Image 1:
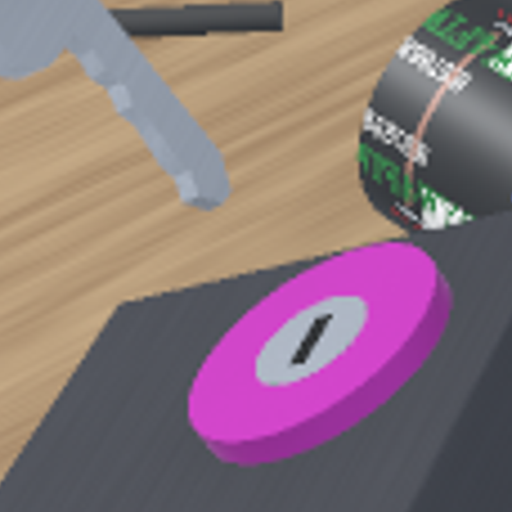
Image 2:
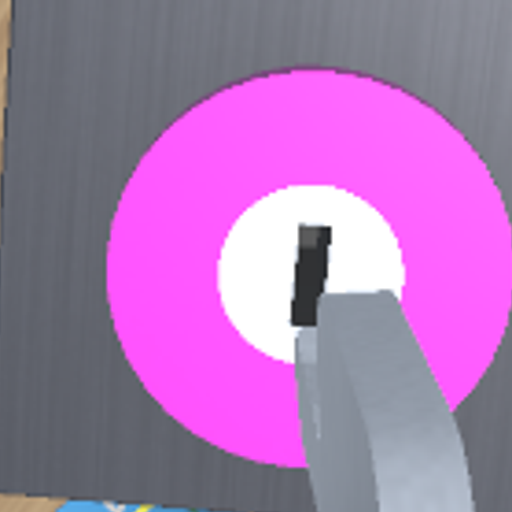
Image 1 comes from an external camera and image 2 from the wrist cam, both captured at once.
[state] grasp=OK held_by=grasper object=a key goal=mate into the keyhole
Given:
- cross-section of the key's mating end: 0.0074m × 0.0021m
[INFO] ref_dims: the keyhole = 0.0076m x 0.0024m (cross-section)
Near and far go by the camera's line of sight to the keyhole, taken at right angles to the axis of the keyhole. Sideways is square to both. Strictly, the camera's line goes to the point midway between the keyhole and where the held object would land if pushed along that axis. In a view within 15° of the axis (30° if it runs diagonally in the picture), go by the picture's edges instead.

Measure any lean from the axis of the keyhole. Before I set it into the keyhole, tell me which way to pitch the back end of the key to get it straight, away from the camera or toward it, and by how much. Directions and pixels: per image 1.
Toward the camera by 3°
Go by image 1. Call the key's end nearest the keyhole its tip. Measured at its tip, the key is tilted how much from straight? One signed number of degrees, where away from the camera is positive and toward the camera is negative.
-3°
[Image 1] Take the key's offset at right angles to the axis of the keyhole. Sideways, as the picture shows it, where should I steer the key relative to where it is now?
Further left
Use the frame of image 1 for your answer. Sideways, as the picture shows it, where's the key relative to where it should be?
Too far right
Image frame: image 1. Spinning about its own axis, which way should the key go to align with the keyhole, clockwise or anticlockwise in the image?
It should go clockwise.
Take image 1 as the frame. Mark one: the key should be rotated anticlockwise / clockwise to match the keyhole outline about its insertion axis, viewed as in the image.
clockwise
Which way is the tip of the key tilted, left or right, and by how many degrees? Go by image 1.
Right, 3 degrees
